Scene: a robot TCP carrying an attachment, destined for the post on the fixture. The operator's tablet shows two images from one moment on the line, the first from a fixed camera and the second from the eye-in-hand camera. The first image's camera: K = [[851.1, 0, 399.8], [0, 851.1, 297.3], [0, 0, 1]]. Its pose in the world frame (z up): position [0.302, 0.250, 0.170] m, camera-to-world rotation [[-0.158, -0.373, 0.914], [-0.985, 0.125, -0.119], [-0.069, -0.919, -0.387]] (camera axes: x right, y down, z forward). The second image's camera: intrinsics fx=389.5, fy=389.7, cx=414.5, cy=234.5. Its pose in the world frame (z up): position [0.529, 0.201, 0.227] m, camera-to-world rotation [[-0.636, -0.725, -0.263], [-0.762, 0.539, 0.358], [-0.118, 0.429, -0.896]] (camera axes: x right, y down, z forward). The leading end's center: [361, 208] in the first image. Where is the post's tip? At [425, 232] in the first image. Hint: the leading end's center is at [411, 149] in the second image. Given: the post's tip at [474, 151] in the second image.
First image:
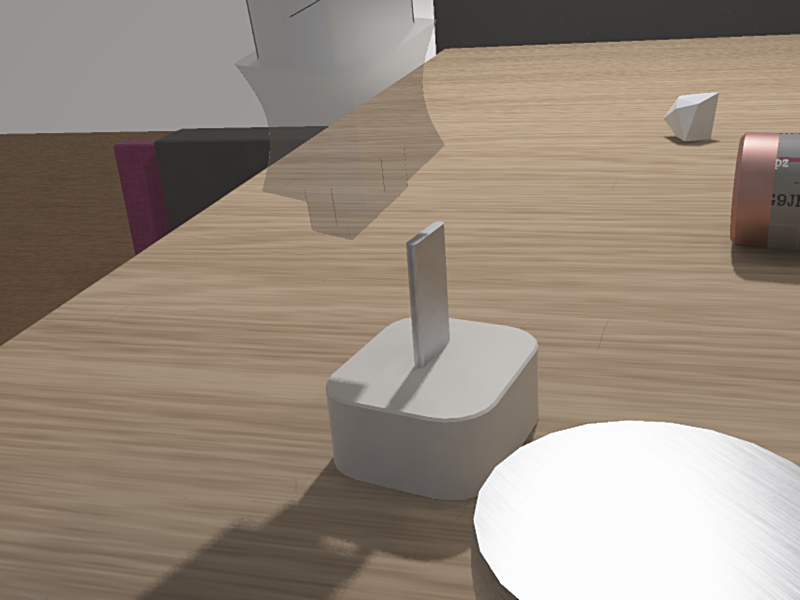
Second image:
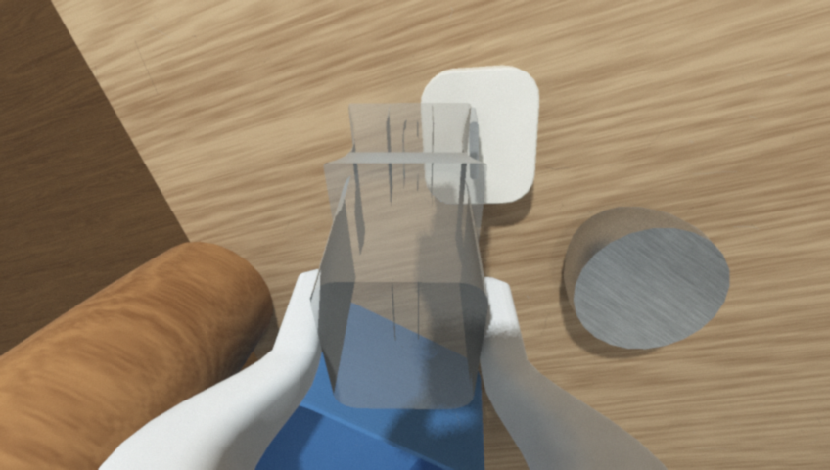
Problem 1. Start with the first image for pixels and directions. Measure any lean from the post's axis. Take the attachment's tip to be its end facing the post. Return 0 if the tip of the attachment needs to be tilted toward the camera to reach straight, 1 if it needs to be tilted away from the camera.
0
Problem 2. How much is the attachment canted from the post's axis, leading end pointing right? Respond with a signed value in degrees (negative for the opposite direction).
1.9
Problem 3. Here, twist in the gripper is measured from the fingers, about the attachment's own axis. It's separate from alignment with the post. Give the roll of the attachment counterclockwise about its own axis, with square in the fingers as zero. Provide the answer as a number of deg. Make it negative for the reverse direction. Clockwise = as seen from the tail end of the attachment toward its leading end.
3.3
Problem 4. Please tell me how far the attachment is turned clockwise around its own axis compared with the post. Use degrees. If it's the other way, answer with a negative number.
4.4
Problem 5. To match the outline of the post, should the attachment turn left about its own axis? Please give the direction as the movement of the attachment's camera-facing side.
No
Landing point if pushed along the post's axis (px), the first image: [362, 223]
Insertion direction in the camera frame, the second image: [0.12, -0.43, 0.90]
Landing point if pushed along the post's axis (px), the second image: [413, 146]
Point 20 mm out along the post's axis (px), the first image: [420, 154]
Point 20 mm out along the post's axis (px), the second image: [475, 168]
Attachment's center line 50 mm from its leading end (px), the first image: [335, 20]
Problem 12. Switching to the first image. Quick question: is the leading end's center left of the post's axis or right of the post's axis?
Left
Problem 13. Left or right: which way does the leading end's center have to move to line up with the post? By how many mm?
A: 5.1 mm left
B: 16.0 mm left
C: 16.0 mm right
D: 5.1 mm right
C
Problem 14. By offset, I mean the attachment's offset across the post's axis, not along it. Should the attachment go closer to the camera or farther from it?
Closer
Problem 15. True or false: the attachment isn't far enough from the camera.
False
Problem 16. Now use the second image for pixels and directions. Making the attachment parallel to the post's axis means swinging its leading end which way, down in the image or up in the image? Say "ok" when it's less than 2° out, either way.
Down
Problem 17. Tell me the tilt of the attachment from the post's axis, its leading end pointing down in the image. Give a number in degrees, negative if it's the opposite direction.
-12.8
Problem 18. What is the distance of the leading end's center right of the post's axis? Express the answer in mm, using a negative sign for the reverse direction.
-19.7
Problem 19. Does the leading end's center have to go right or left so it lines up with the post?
Right
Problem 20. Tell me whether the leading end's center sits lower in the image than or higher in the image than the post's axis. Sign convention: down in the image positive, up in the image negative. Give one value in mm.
-1.2
